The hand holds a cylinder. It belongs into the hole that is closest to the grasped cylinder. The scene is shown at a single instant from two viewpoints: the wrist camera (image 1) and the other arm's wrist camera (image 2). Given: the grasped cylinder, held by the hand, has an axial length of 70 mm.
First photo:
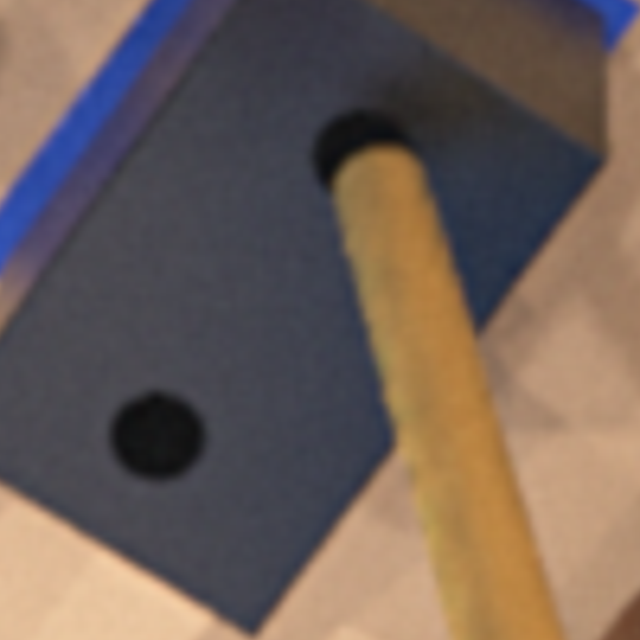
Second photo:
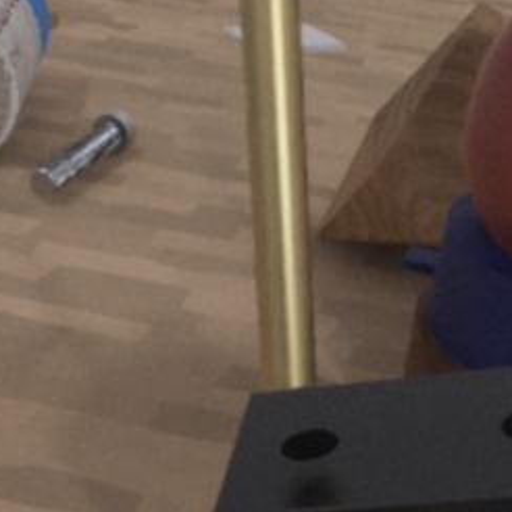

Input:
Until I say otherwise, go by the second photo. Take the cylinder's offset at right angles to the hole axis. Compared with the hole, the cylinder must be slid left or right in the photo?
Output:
Right
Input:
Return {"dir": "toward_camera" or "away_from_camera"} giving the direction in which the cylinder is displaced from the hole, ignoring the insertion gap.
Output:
{"dir": "away_from_camera"}
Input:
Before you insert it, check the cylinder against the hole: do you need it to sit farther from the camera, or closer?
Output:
Closer
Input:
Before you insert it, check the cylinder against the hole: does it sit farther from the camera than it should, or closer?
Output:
Farther
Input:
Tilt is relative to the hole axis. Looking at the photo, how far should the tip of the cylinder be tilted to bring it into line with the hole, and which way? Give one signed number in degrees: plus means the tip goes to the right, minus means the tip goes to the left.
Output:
8°
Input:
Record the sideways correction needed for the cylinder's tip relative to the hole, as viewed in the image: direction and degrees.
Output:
Right, 8°
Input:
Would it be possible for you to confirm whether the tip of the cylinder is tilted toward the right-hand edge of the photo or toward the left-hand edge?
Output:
It is tilted toward the left-hand edge.
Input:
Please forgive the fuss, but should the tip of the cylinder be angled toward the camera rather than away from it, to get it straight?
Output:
No
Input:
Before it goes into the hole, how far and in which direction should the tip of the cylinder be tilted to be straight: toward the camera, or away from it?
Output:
16° away from the camera
